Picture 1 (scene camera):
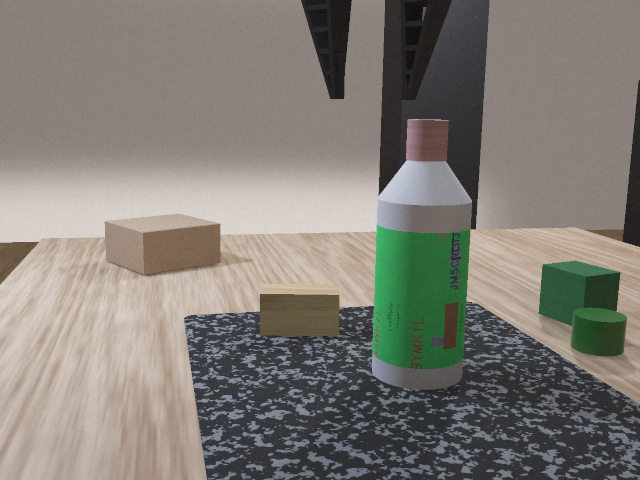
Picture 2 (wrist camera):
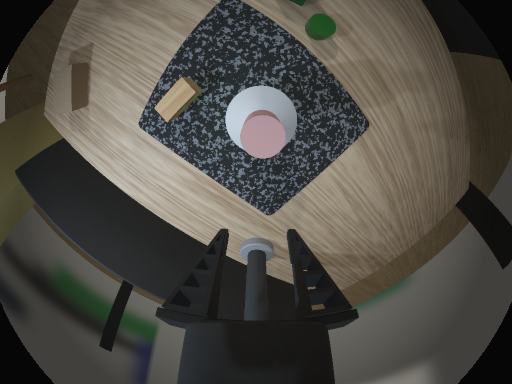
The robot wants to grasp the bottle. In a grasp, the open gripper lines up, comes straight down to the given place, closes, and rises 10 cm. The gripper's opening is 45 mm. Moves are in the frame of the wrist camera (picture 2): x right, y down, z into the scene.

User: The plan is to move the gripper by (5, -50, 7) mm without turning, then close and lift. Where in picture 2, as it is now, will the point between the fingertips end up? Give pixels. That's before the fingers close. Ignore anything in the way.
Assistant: (263, 167)

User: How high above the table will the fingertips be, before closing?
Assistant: 161 mm

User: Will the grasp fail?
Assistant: Yes
